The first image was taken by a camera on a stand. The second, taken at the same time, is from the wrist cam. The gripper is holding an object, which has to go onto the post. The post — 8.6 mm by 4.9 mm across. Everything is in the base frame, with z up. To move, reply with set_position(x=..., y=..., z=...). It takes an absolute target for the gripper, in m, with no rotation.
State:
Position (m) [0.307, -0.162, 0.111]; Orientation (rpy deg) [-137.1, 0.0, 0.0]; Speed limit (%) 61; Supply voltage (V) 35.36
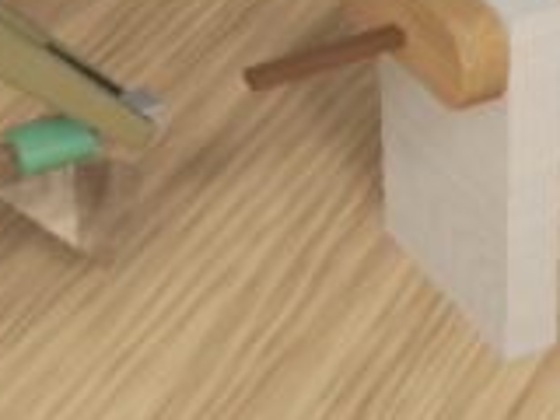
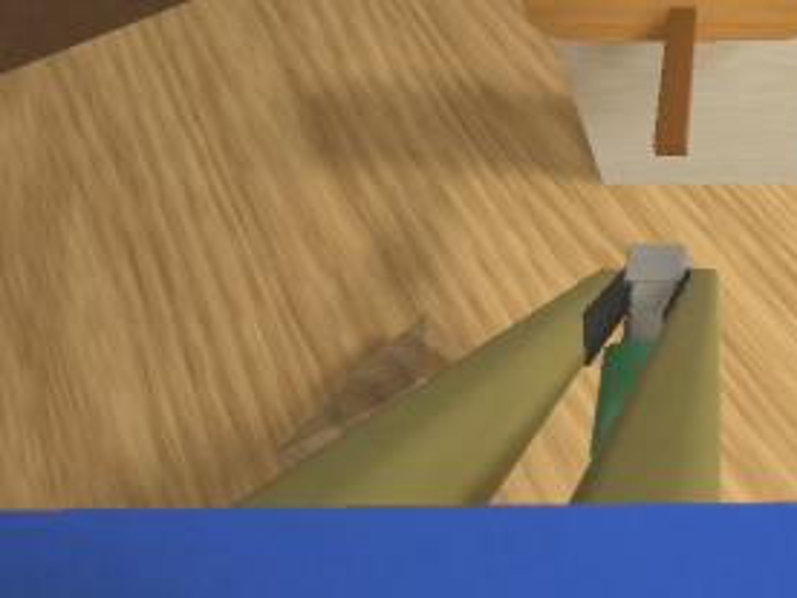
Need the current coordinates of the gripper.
[0.307, -0.162, 0.111]

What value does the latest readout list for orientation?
[-137.1, 0.0, 0.0]

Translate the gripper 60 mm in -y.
set_position(x=0.307, y=-0.222, z=0.111)
